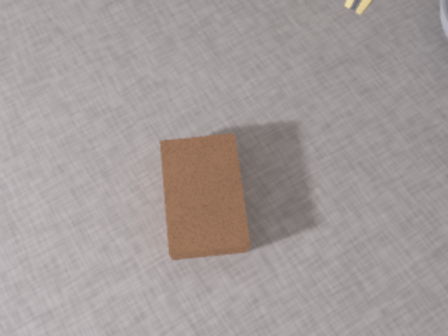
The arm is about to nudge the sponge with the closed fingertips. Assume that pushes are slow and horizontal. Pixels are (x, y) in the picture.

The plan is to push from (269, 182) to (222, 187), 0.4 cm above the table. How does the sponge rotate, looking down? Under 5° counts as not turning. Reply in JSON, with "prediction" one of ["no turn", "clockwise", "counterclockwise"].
{"prediction": "counterclockwise"}
